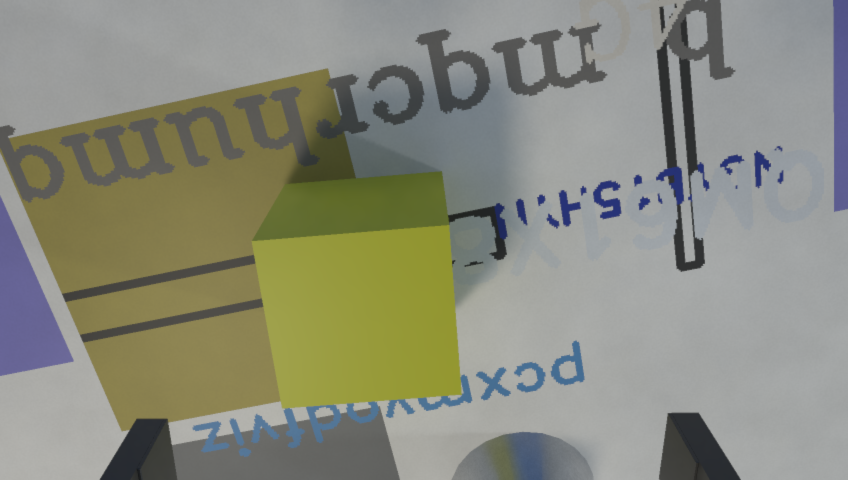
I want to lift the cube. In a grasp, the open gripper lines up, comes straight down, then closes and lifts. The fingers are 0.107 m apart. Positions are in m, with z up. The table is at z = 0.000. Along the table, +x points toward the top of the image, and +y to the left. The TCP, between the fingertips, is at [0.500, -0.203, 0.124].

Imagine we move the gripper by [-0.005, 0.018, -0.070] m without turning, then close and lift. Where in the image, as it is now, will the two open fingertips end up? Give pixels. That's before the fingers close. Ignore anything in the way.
[188, 322] and [532, 319]

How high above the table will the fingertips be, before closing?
0.054 m

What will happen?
It's held firmly, and lifts cleanly.

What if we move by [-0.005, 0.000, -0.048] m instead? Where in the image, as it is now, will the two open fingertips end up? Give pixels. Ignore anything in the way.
[228, 358] and [606, 354]

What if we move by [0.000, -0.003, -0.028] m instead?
[218, 382] and [638, 377]

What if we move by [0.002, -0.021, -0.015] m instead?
[283, 403] and [732, 398]

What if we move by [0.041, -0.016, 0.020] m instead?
[197, 325] and [817, 318]

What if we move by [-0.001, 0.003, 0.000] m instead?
[159, 453] and [649, 448]
